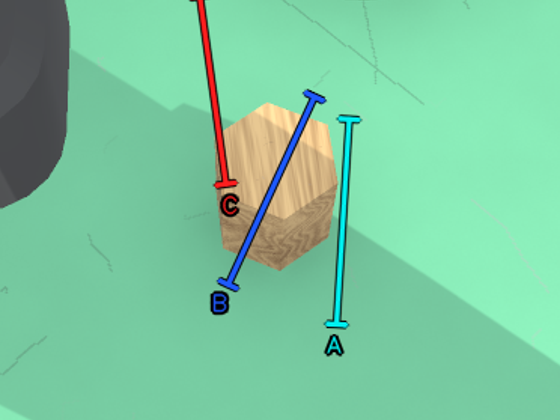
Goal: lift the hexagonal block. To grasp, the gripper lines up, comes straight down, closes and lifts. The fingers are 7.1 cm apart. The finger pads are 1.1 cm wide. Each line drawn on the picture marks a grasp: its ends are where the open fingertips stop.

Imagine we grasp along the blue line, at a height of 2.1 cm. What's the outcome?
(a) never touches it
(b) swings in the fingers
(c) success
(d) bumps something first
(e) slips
c
